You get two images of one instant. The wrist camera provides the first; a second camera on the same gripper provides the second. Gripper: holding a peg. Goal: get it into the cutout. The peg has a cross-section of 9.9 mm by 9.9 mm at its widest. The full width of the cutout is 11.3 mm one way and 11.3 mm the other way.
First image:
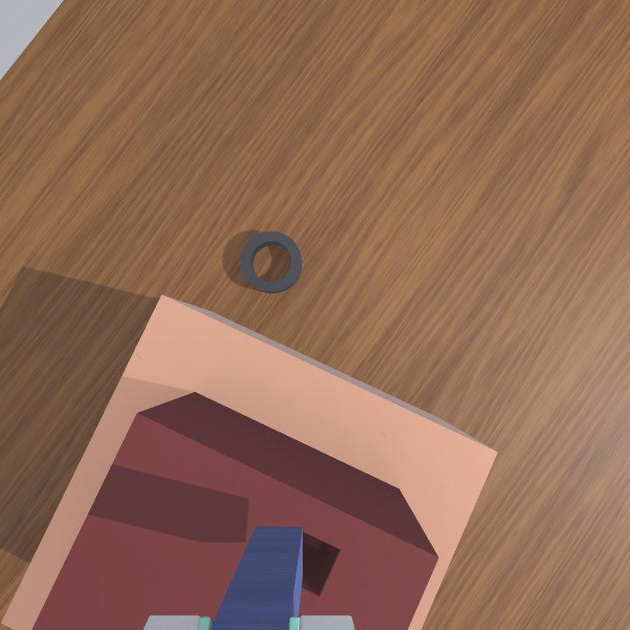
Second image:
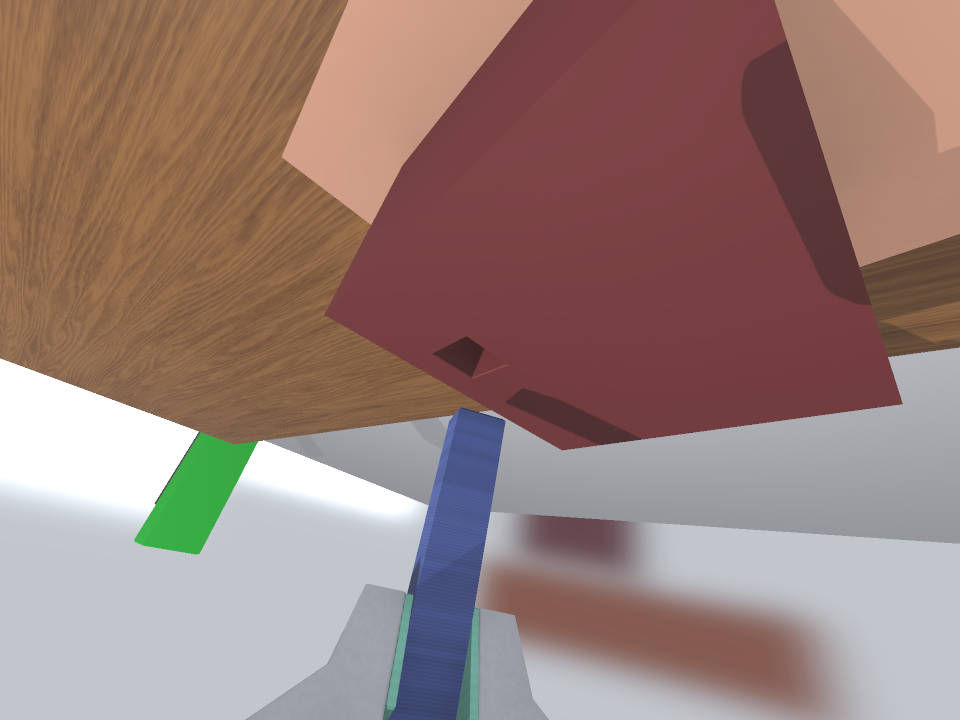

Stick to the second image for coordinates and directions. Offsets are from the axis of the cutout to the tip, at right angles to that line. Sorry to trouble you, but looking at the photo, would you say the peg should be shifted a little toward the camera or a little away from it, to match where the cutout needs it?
toward
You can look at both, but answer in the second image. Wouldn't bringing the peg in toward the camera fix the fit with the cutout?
Yes
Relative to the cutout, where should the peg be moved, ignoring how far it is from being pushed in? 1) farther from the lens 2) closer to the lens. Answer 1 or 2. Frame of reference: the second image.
2
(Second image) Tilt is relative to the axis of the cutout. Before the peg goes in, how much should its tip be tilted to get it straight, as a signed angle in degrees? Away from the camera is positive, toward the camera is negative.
+3.0°
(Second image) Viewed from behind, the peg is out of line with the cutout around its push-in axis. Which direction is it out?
Counterclockwise
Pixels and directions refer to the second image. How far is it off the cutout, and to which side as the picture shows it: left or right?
4.3 mm to the right
